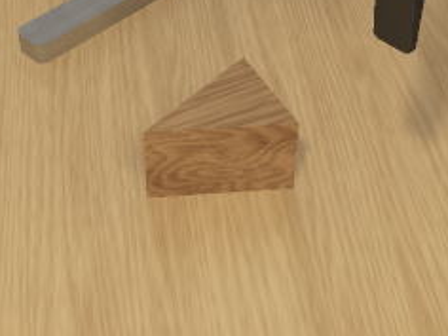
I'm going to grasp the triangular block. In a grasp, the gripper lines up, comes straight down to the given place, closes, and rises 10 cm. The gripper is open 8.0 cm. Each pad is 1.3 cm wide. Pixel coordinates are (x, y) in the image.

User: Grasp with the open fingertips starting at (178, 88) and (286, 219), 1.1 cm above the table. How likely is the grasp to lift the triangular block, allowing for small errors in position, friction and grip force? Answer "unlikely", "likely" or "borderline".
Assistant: likely
